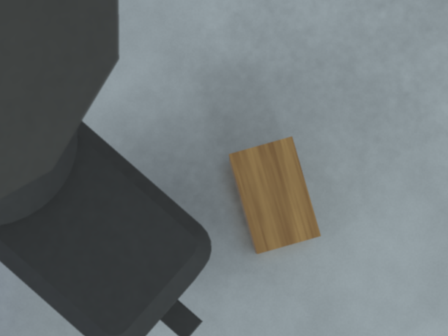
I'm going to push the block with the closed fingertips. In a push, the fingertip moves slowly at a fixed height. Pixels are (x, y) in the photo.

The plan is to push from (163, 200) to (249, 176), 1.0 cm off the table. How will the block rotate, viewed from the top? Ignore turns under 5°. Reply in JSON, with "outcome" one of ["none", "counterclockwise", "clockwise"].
{"outcome": "clockwise"}
